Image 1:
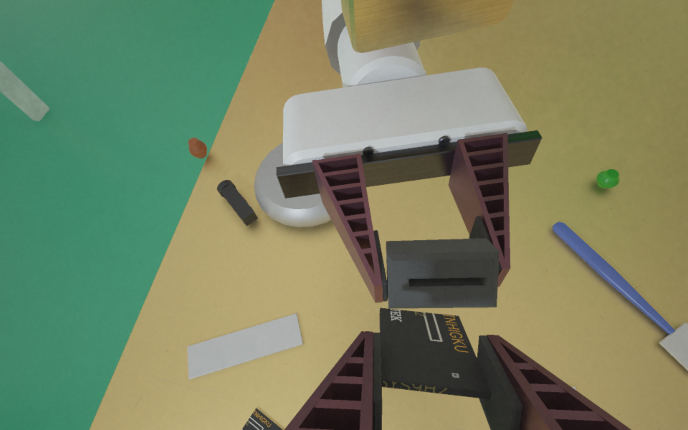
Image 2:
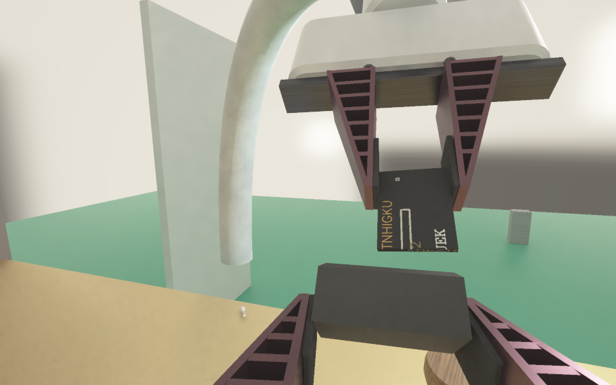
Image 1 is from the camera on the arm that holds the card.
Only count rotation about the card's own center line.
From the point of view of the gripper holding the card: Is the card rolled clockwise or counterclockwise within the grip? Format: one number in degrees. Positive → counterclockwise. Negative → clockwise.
-5.1
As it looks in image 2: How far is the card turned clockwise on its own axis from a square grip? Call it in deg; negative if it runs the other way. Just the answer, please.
-5.1
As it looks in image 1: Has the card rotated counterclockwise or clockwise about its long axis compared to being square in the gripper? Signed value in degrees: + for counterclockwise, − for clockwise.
-5.1
